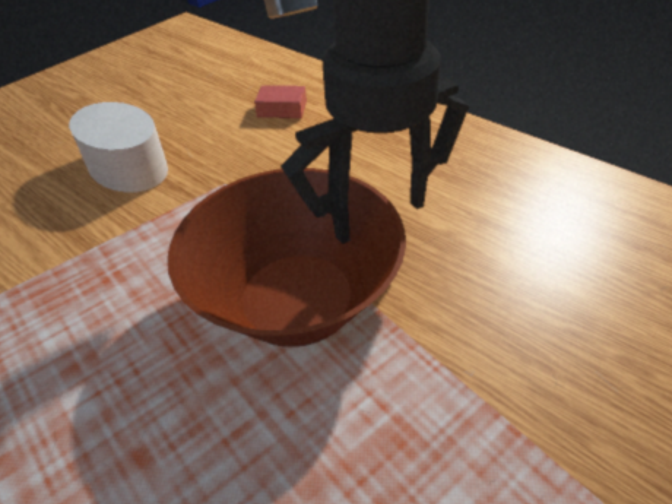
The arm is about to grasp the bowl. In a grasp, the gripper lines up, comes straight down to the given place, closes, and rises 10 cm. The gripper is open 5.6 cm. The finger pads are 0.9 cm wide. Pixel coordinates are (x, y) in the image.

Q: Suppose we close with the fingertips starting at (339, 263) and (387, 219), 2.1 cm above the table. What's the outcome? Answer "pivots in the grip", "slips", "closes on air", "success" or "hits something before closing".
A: pivots in the grip
